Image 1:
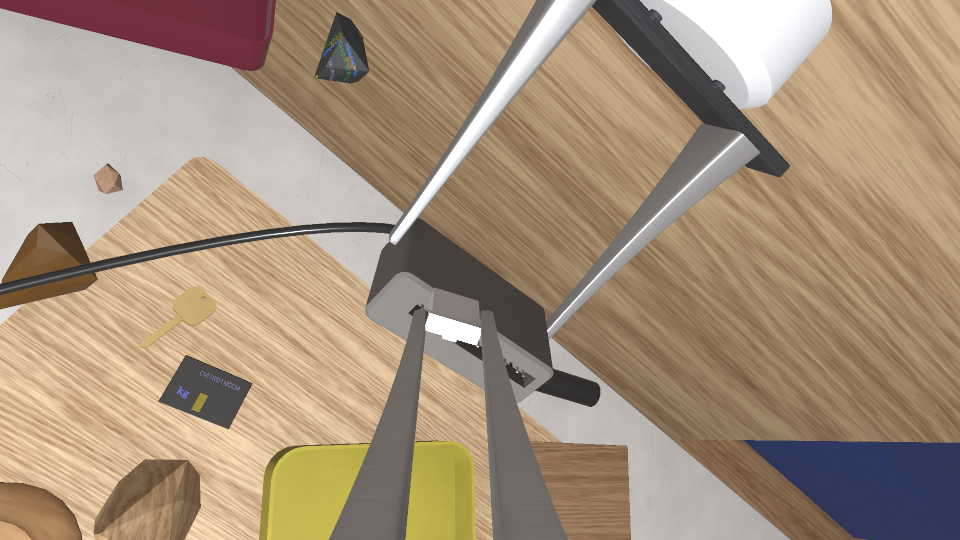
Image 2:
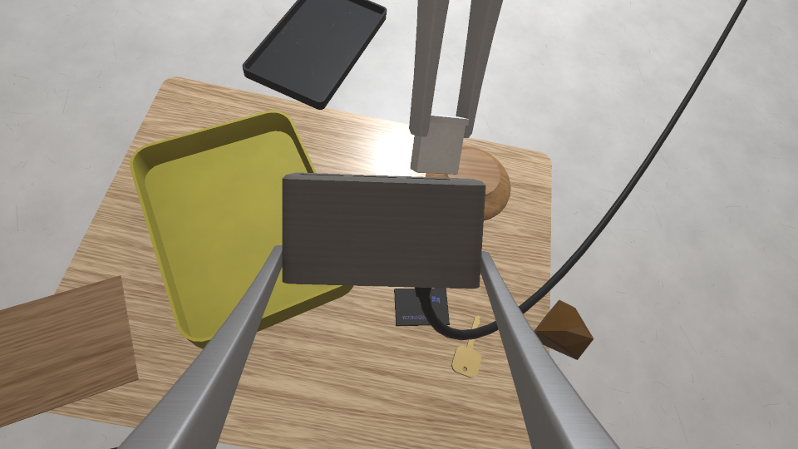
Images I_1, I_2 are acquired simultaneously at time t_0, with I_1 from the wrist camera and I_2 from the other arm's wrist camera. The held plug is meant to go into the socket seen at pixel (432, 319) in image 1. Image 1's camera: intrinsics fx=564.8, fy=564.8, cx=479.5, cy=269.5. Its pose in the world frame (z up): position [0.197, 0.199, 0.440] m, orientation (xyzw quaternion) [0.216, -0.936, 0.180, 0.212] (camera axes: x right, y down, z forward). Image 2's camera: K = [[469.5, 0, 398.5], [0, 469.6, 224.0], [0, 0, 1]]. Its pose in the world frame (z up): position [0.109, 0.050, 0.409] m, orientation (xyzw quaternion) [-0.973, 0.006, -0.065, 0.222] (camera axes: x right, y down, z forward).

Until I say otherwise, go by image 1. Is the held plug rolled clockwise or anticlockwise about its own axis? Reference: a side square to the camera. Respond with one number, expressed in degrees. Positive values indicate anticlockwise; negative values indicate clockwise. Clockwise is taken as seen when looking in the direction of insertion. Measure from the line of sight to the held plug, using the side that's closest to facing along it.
-18

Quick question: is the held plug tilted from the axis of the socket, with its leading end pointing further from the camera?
Yes

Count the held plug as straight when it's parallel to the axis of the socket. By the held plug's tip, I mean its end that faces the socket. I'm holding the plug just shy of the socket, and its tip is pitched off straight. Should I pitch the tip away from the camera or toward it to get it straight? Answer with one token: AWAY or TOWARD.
TOWARD

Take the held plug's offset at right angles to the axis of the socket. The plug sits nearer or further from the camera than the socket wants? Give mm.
Nearer, 10.9 mm.

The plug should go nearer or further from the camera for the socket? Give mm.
Further, 10.9 mm.

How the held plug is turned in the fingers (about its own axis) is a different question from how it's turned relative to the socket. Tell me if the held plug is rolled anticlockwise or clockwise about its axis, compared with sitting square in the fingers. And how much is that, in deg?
18 degrees clockwise

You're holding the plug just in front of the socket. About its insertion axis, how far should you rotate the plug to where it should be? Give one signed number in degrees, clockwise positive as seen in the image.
+21°
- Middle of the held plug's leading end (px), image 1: [454, 301]
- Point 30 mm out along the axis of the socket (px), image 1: [424, 384]
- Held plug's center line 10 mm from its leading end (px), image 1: [453, 315]
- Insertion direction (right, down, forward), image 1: [0.00, -0.56, 0.83]
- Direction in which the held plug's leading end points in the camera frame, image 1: [-0.03, -0.41, 0.91]
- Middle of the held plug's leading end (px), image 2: [433, 171]
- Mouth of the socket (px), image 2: [427, 178]
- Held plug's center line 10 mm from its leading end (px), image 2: [438, 141]
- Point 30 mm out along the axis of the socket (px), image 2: [431, 92]
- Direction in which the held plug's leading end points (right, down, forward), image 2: [-0.12, 0.95, 0.29]
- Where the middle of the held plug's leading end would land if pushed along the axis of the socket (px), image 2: [433, 180]
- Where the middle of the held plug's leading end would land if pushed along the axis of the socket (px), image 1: [454, 295]

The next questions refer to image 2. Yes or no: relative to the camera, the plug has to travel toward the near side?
No
